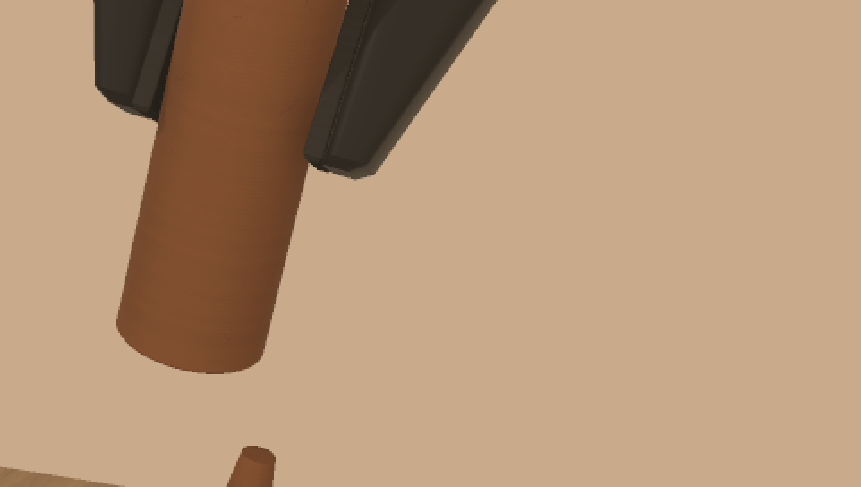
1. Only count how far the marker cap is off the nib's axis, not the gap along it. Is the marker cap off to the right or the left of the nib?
It's off to the left.

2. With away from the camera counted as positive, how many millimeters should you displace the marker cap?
-3.0 mm

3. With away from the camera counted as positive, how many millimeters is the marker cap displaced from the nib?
3.0 mm

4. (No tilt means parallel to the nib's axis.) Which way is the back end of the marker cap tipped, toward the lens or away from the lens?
Toward the lens
